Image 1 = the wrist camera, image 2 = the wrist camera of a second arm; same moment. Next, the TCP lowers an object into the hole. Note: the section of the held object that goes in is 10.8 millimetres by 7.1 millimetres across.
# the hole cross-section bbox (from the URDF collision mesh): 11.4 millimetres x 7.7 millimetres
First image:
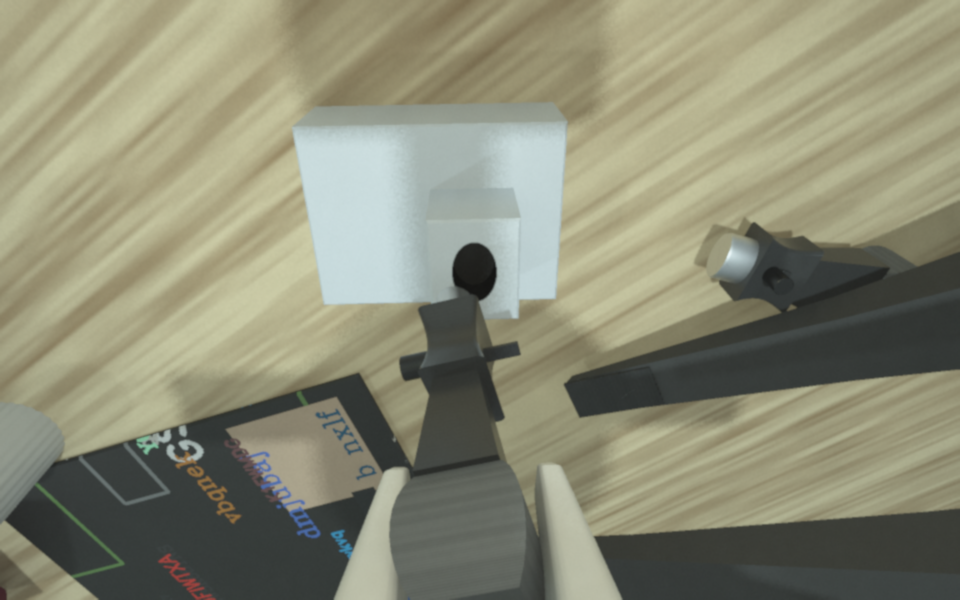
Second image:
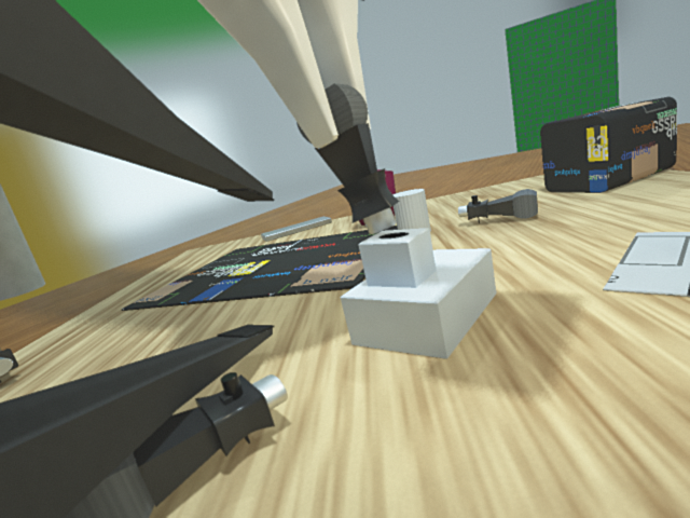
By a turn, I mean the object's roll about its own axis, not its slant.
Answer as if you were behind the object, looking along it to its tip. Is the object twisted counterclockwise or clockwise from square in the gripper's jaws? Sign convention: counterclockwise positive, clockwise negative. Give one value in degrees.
12
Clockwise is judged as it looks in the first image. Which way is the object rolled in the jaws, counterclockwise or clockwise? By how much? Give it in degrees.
Counterclockwise, 12 degrees
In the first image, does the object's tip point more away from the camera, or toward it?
Away
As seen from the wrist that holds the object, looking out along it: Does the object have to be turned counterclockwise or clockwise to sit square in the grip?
Clockwise
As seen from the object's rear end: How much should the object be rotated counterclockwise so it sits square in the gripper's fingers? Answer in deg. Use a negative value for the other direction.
-12
